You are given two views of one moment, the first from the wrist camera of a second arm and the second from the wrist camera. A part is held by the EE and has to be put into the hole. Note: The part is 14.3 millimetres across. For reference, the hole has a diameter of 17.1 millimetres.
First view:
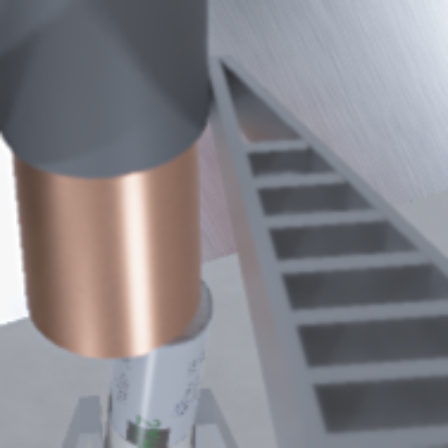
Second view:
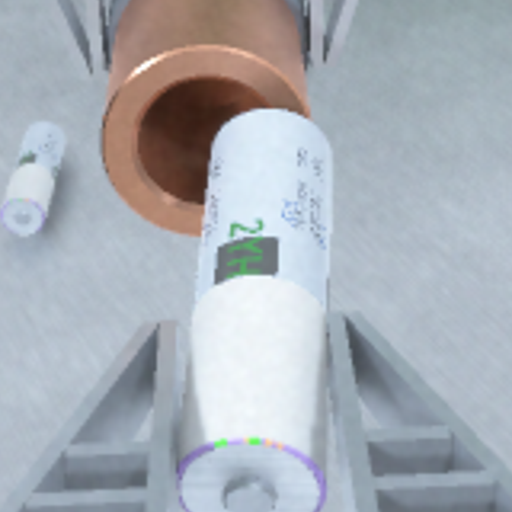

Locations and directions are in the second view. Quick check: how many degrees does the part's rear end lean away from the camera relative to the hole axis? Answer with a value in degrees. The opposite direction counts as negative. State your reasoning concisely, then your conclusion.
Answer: If it were straight, the part would be seen about 26° from end-on
It's seen about 39° from end-on
Its rear end leans 39 - 26 = 13° away from the camera, so its leading end points toward the camera
Final answer: 13
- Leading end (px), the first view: [165, 300]
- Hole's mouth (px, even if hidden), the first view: [113, 290]
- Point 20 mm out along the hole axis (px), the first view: [119, 391]
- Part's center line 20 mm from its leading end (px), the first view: [155, 376]
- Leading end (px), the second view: [271, 154]
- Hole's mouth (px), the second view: [207, 145]
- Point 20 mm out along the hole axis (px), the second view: [207, 225]
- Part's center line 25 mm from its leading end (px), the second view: [261, 301]
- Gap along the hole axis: 2.8 mm
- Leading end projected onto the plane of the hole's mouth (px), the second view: [270, 144]
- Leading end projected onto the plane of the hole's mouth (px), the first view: [165, 285]
